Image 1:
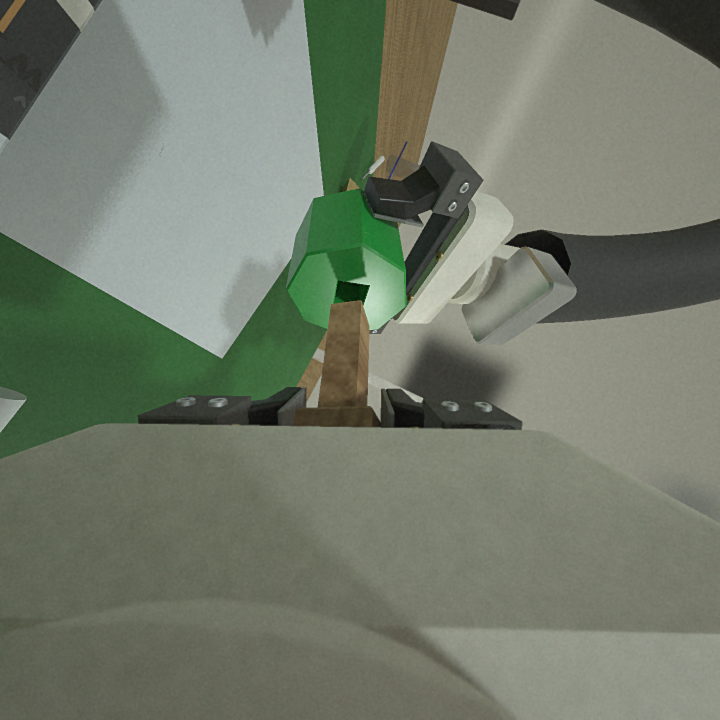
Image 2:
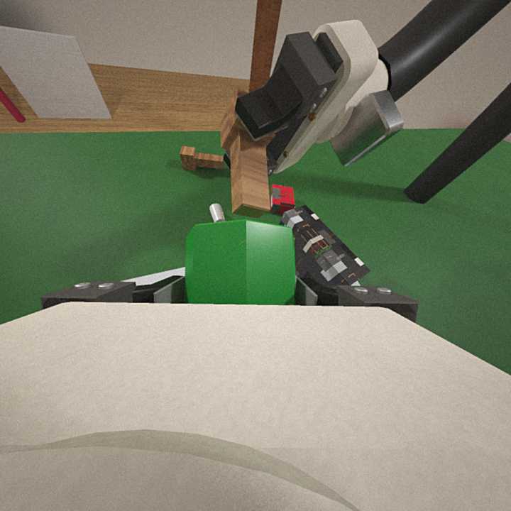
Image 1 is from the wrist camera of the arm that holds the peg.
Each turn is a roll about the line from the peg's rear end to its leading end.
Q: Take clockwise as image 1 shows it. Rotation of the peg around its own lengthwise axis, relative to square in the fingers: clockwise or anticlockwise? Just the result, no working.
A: Anticlockwise
